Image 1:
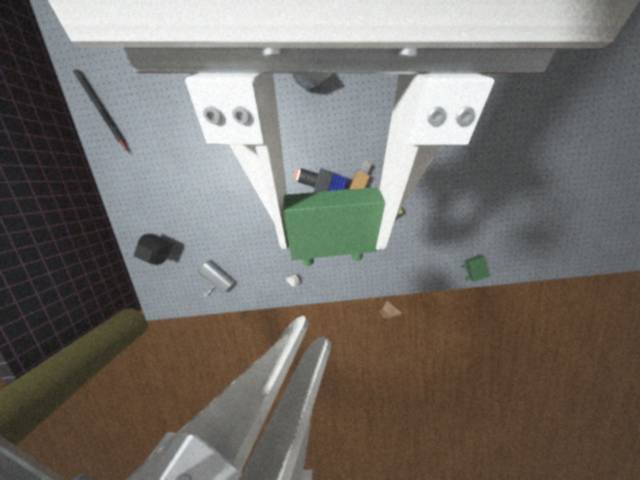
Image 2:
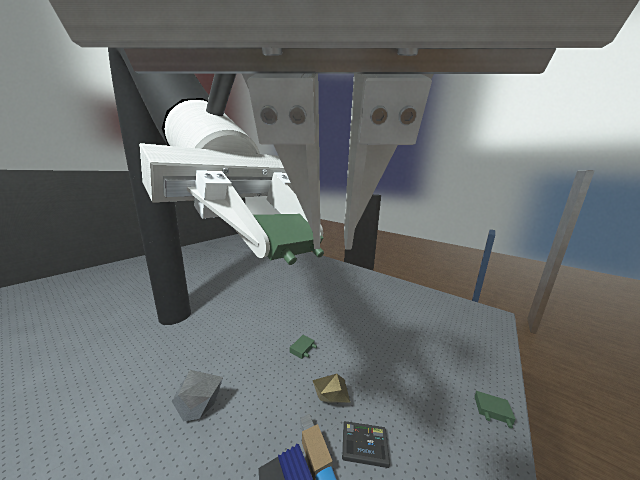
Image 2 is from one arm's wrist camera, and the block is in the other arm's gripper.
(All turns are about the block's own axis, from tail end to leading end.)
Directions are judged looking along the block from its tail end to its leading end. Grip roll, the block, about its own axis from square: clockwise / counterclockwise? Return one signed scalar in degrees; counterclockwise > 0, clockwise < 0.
7
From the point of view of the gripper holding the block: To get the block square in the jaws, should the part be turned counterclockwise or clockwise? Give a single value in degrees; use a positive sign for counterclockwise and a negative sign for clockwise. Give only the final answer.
-7
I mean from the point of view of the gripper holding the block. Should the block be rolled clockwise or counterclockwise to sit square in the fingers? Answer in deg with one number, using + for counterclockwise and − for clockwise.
-7
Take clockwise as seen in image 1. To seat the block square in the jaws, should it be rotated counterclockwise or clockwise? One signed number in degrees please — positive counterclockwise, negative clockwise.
-7
